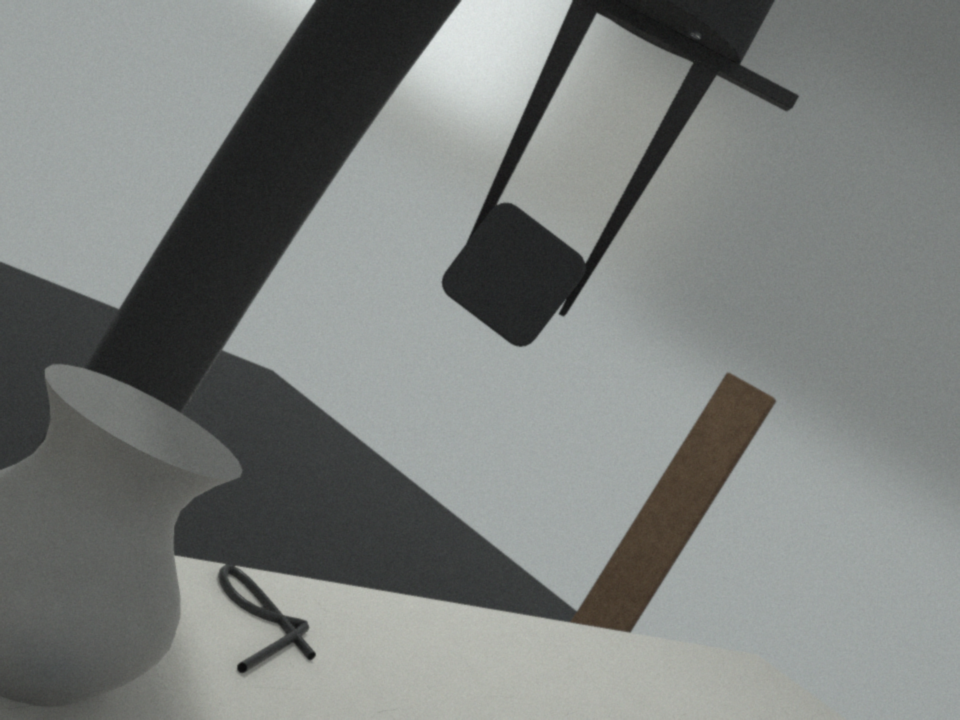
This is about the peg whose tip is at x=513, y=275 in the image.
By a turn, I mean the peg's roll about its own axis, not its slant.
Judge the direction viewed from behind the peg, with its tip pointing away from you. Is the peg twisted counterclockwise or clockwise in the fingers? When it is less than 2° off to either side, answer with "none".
Counterclockwise
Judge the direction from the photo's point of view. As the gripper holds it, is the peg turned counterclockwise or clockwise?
Clockwise
